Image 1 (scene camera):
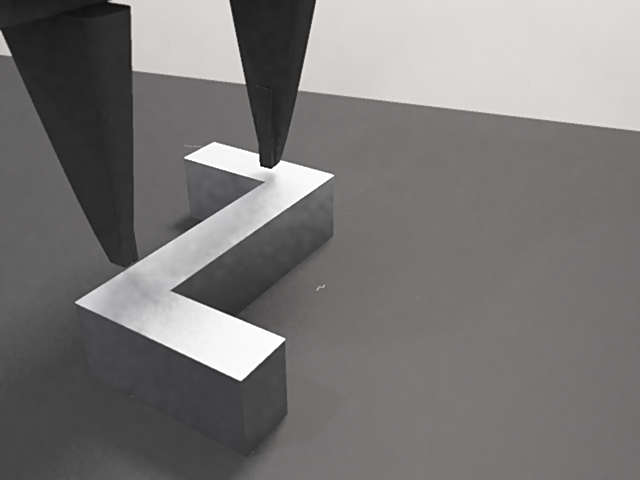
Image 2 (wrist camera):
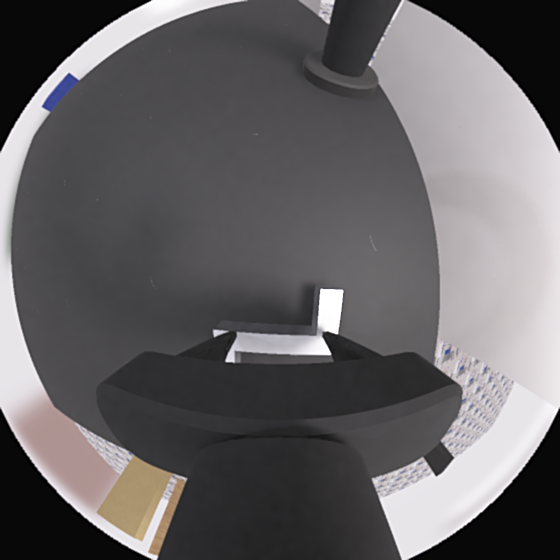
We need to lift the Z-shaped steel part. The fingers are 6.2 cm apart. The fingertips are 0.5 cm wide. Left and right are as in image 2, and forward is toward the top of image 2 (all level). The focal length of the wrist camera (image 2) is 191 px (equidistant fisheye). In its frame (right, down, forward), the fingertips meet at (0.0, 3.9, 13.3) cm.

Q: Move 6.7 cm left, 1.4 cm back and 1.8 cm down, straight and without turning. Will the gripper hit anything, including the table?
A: Yes.
